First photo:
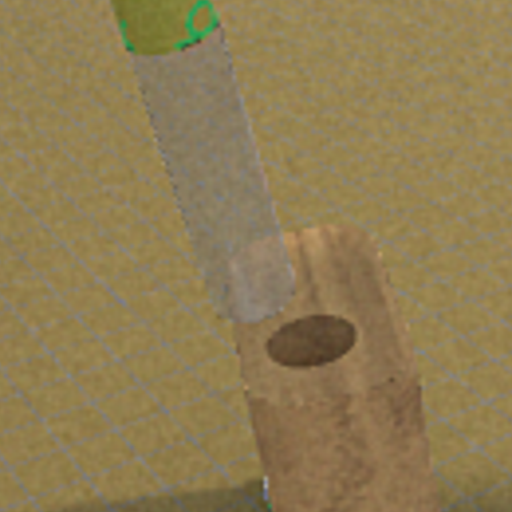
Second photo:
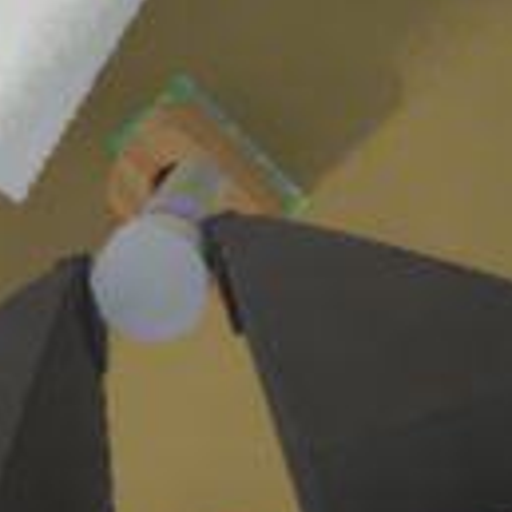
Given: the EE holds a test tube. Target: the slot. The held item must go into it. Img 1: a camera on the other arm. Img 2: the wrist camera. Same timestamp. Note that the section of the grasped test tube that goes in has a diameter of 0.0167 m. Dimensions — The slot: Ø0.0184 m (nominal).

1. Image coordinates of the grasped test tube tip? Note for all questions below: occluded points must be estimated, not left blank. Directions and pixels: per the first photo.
(255, 298)
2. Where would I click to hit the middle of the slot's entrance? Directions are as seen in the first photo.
(311, 340)
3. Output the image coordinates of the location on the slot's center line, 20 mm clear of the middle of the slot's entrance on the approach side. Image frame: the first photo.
(293, 254)
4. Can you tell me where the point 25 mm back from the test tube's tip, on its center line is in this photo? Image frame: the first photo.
(222, 193)
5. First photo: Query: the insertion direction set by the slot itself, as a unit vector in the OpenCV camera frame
[0.17, 0.87, 0.47]
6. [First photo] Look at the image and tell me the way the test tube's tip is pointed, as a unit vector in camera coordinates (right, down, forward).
[0.22, 0.81, 0.55]
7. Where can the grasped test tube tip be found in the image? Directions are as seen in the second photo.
(197, 183)
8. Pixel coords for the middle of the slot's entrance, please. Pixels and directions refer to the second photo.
(178, 191)
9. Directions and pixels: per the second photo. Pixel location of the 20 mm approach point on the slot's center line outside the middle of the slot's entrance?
(173, 209)
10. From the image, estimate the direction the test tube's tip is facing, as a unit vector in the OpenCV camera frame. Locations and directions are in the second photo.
[0.18, -0.14, 0.97]
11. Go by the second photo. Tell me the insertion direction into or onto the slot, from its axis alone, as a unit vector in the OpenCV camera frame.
[0.16, -0.26, 0.95]
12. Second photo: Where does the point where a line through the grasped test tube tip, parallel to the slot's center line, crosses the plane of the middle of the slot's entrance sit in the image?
(199, 173)
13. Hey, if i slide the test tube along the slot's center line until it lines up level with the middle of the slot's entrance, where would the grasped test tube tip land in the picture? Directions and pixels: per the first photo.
(266, 349)
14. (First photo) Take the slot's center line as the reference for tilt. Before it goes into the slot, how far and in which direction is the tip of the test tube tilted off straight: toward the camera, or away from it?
6° away from the camera
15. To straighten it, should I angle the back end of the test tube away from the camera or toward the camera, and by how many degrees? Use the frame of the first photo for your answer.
Away from the camera, 6 degrees
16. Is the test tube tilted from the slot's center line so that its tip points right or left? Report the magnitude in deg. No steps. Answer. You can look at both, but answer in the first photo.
4° right
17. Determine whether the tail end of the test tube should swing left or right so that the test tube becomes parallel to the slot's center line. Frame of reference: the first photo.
right
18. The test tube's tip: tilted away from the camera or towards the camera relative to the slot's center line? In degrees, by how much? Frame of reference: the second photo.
6° away
